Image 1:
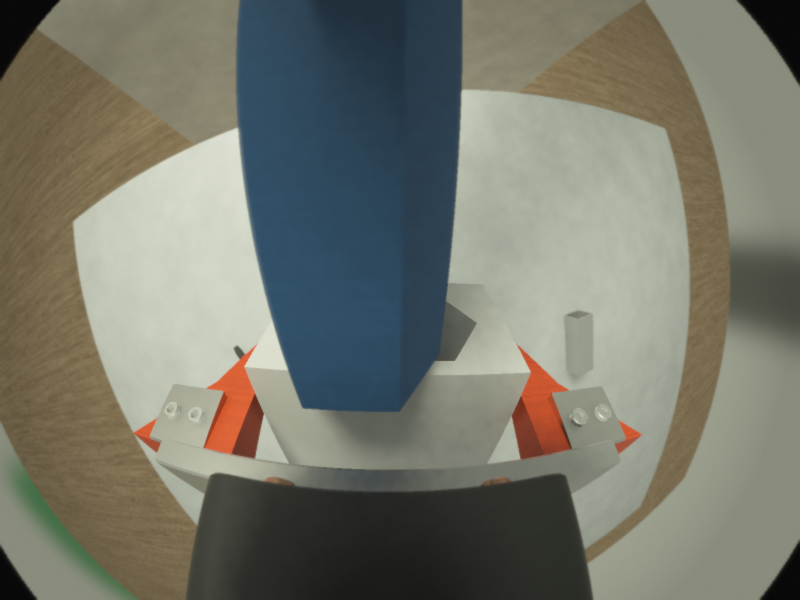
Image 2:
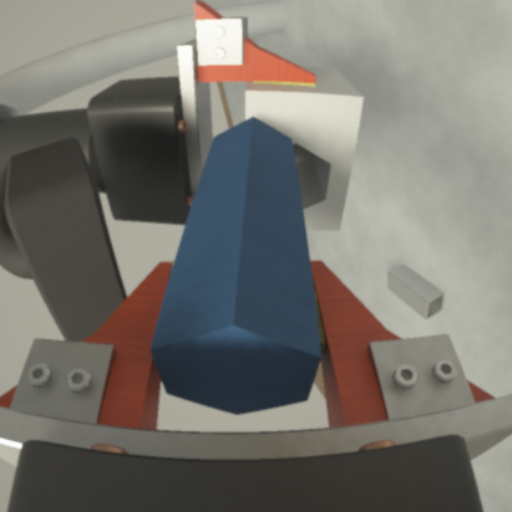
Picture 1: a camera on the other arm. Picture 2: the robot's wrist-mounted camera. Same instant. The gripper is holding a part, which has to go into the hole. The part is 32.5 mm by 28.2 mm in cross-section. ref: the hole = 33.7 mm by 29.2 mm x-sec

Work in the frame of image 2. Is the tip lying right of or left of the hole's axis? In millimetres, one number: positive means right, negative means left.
-14
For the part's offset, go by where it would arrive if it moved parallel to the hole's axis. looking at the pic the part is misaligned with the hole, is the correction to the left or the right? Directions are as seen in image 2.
to the right
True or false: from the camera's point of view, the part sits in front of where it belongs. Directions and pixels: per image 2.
True
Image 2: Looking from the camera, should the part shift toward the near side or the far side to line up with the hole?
Far side
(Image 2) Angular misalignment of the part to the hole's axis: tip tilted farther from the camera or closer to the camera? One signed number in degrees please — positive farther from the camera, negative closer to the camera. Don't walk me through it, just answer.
+1.4
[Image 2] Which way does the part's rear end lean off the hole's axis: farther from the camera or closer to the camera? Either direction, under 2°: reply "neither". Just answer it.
neither
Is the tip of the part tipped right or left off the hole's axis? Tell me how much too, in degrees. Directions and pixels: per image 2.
Right, 2.2°
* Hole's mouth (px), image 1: [412, 322]
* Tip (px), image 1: [357, 354]
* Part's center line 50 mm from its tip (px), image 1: [342, 66]
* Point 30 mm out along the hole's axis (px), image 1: [419, 200]
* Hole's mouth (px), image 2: [292, 181]
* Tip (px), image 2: [252, 157]
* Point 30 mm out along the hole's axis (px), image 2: [301, 227]
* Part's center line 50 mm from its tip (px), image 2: [246, 241]
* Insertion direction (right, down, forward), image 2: [0.00, -0.65, 0.76]
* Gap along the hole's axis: 3 mm
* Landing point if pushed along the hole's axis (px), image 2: [252, 154]
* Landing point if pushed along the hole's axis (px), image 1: [358, 364]
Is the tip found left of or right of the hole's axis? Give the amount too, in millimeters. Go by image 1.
Left, 12 mm
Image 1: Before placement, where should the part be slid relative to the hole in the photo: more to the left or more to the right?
It should be slid more to the right.
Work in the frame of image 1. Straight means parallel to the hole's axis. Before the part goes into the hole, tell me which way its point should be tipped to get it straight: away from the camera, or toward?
Toward
